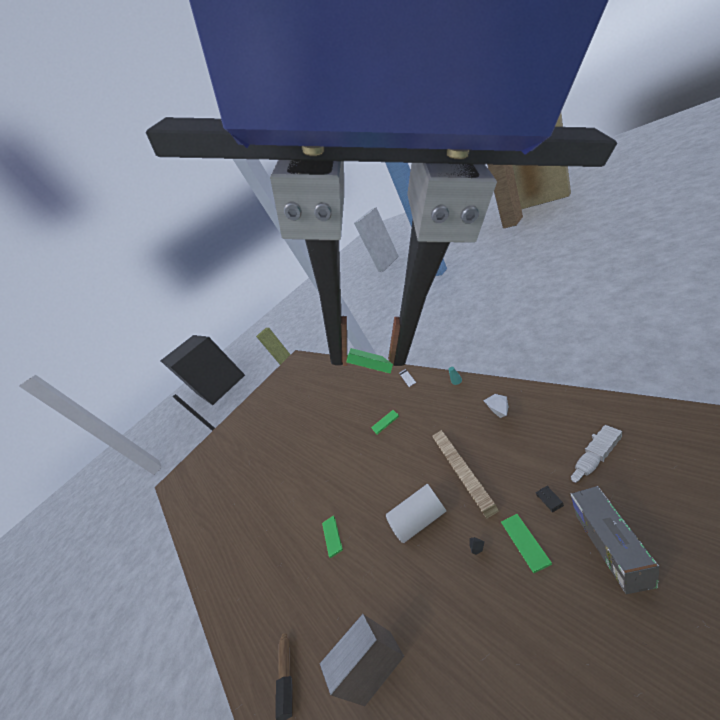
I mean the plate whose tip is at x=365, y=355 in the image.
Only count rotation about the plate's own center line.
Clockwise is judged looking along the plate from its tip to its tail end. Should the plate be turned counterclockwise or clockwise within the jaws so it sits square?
clockwise

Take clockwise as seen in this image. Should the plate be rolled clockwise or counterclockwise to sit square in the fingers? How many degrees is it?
13.6° counterclockwise

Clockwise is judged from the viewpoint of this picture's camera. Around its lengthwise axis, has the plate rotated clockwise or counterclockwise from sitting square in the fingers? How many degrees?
13.6° clockwise

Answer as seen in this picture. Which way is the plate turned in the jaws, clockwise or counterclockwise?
clockwise
